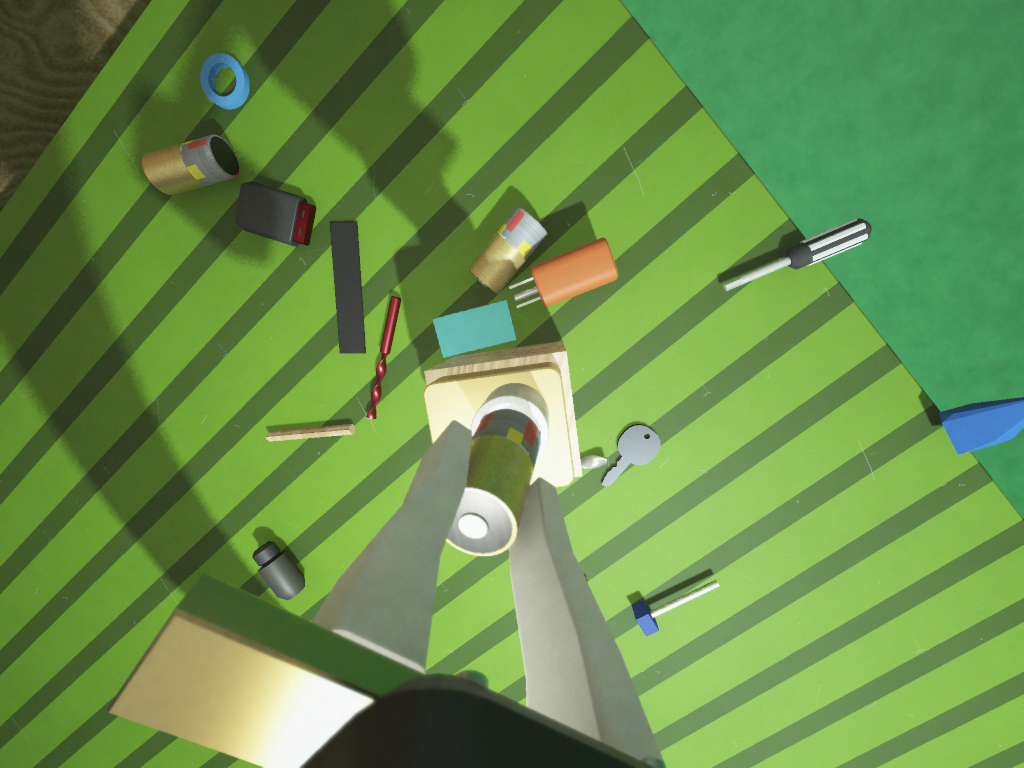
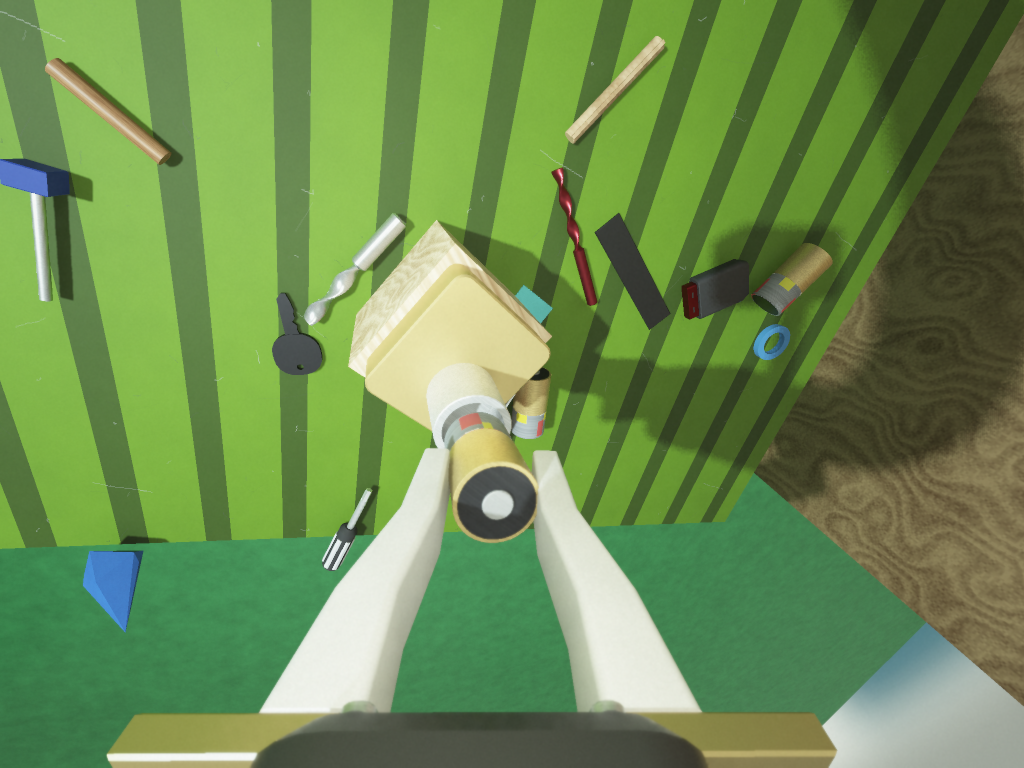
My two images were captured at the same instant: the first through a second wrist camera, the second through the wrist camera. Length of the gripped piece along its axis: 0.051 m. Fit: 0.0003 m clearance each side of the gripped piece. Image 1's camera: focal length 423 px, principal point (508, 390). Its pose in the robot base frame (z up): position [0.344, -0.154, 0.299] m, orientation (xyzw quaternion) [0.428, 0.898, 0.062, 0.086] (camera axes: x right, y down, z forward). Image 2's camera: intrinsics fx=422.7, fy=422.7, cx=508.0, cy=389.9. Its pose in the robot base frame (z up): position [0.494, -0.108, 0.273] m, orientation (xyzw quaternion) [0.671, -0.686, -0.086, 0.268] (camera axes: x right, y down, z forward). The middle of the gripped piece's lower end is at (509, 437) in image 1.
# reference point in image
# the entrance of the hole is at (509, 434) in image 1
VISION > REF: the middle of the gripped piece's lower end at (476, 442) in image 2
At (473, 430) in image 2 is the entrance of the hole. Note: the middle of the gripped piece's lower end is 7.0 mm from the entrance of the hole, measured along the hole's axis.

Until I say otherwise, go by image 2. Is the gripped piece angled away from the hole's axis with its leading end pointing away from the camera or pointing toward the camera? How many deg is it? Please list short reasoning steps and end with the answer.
If it were straight, the gripped piece would be seen about 37° from end-on
It's seen about 22° from end-on
Its tail end leans 37 - 22 = 15° toward the camera, so its leading end points away from the camera
=> away, 15°
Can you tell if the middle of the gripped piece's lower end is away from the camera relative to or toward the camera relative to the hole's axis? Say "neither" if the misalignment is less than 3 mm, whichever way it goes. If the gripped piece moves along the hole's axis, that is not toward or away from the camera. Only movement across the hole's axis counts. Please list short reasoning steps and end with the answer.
Image 2: leading end at (476, 442), hole at (473, 430)
Image 1: leading end at (509, 437), hole at (509, 434)
Let g be the gap along the axis, d the offset away from image 2's camera, and s the offset to the right in image 2
s ≈ -0.3 mm
In image 2 it looks 5.0 mm out along the axis: 0.59 g + 0.81 d = 5.0
In image 1 it looks 1.1 mm out along the axis: 0.3 g - 0.95 d - 0.08 s = 1.1
Solving: g = 7.0 mm, d = 1.1 mm
=> neither
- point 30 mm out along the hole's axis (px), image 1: (500, 458)
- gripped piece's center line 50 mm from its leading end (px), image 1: (474, 523)
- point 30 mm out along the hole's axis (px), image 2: (488, 477)
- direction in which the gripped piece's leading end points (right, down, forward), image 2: [-0.19, -0.24, 0.95]
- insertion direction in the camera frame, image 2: [-0.25, -0.48, 0.84]
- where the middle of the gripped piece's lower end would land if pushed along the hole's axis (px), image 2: (473, 432)
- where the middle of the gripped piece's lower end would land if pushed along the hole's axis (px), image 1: (510, 432)
